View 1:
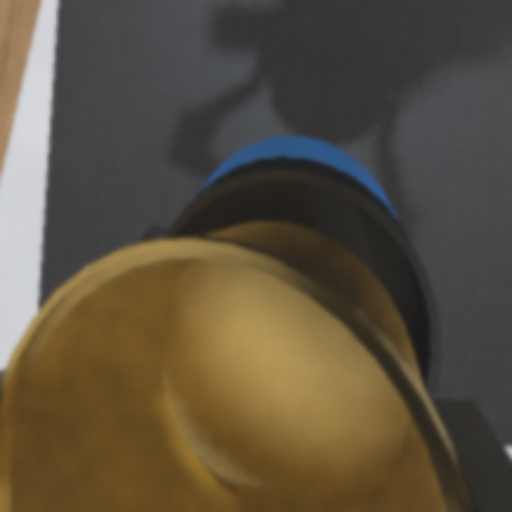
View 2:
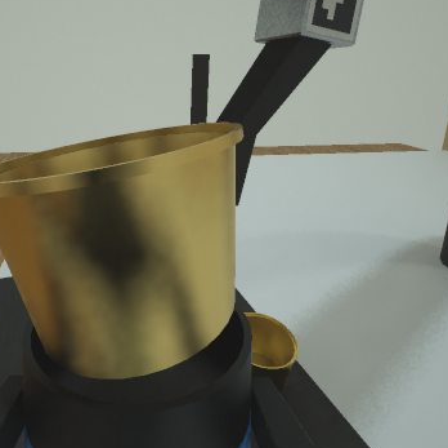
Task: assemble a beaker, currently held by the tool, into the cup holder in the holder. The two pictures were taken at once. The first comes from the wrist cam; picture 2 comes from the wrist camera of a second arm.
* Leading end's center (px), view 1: (278, 363)
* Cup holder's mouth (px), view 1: (286, 327)
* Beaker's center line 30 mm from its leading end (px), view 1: (218, 485)
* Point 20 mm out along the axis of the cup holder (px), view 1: (280, 389)
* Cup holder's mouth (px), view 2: (138, 318)
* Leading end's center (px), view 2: (138, 299)
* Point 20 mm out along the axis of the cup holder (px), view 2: (138, 236)
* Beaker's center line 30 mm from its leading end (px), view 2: (113, 173)
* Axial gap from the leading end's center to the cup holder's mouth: 0.0062 m
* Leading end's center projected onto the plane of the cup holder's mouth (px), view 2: (138, 325)
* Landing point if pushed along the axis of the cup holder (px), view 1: (280, 345)

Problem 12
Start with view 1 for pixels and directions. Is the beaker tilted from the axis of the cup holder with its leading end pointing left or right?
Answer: Right

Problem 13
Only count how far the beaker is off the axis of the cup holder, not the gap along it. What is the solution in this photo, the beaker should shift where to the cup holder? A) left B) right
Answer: B

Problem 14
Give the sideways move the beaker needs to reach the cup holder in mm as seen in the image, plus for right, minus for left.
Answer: +0.7 mm

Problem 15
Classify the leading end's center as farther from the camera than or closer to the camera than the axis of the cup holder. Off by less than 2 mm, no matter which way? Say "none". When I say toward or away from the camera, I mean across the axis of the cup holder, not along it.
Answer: Farther

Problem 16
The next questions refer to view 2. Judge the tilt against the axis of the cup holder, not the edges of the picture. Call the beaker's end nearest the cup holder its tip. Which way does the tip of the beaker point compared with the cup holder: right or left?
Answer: Right

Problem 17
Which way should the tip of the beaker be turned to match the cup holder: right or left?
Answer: Left

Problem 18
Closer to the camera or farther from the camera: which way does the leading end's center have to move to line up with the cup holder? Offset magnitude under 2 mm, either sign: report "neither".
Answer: Farther
